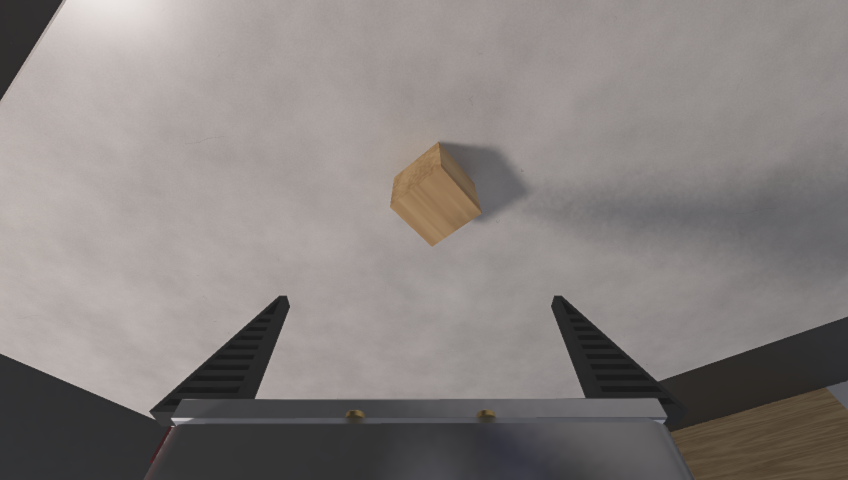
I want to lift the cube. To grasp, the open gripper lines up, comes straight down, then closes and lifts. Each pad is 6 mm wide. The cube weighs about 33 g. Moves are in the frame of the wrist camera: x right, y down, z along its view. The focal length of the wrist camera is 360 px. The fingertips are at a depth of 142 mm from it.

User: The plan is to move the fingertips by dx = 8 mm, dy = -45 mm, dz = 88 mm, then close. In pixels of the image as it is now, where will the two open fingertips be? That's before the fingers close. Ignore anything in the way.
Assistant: (352, 206) and (516, 207)

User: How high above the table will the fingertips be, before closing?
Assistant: 19 mm

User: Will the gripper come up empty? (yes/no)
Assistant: yes
